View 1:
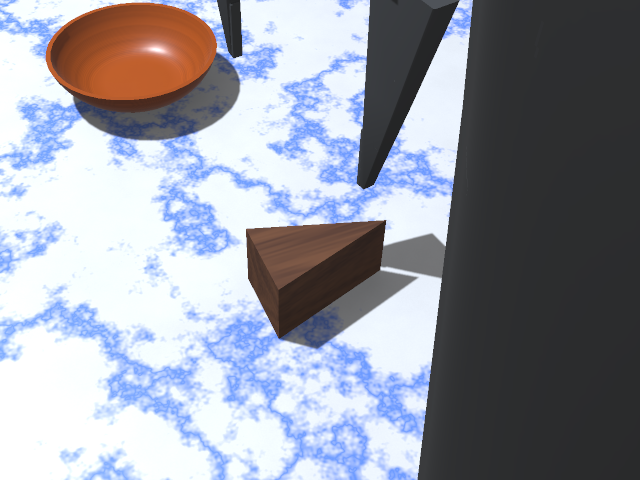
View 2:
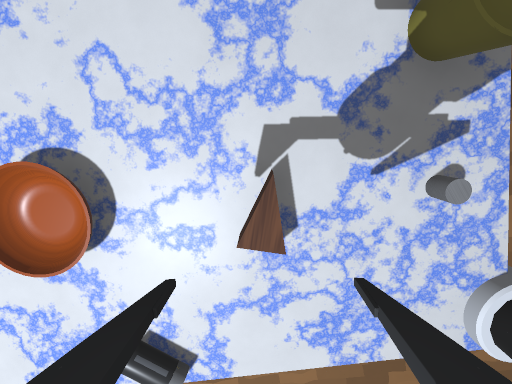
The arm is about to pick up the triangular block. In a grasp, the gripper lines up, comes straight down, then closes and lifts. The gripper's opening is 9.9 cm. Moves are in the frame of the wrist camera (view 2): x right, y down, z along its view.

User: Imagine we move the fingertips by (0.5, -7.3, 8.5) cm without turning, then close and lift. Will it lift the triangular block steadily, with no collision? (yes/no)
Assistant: no

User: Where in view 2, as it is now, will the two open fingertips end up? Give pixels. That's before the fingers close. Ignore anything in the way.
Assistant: (210, 166) and (324, 164)

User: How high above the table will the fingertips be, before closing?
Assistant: 2.7 cm

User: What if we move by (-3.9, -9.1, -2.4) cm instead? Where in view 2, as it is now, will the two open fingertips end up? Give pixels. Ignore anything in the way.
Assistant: (79, 108) and (289, 103)

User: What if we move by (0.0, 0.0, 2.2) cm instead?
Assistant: (186, 271) and (341, 269)
